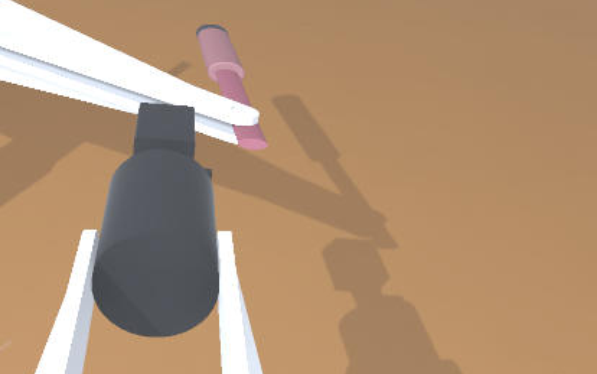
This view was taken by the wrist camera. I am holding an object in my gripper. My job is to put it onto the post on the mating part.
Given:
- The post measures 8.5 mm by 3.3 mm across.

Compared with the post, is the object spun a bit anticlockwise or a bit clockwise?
anticlockwise
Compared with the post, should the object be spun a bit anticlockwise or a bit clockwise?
clockwise
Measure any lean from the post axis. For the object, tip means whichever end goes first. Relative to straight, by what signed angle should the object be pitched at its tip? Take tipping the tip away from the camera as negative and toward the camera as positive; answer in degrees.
-4°
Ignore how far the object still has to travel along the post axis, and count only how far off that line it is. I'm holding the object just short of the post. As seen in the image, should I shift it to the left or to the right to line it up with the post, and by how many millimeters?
To the right, 21 mm
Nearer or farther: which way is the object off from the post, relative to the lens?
Nearer
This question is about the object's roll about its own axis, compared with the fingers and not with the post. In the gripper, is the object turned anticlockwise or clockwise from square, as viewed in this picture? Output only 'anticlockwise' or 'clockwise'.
clockwise
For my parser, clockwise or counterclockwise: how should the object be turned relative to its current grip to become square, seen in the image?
counterclockwise
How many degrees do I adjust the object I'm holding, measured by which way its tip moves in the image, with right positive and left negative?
-5°
